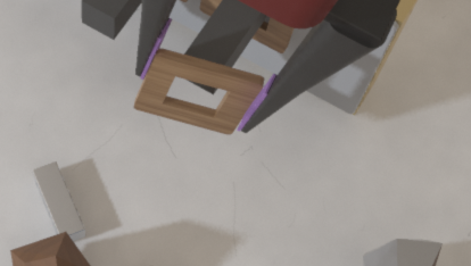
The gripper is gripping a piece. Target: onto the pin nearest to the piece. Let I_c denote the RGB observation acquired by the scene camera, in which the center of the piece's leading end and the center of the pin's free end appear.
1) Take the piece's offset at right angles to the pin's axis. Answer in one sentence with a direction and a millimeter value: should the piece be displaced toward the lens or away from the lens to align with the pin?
It should be displaced 13.1 mm away from the lens.

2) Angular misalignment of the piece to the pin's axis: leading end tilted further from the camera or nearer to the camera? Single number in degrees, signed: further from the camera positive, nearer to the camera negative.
7

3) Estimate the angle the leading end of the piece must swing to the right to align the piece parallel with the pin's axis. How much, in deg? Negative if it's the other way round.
20

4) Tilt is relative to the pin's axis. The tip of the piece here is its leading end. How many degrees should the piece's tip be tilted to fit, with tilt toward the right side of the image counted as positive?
20°

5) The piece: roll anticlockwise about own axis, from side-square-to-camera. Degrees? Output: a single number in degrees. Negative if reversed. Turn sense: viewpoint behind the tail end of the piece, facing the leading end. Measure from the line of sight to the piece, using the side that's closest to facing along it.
-10

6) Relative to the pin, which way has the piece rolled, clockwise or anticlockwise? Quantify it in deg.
Clockwise, 10 deg
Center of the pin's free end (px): [198, 75]
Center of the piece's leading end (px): [197, 89]
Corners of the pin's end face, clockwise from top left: [182, 55], [217, 75], [213, 94], [179, 76]
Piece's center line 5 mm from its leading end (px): [195, 97]
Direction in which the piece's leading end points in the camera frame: [0.21, -0.89, 0.40]
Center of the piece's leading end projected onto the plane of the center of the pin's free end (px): [210, 69]
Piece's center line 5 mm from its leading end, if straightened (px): [192, 96]
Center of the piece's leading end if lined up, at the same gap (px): [184, 95]
